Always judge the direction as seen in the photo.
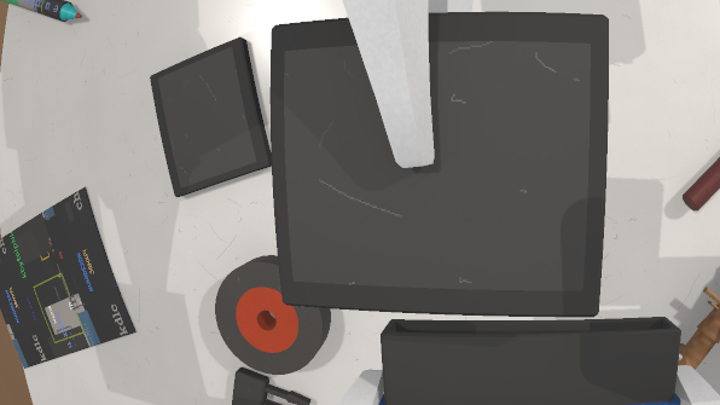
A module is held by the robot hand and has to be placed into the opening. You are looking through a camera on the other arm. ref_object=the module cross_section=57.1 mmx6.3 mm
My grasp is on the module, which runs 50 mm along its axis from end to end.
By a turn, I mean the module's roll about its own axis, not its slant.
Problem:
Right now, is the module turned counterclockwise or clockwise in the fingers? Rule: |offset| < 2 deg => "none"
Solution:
Counterclockwise
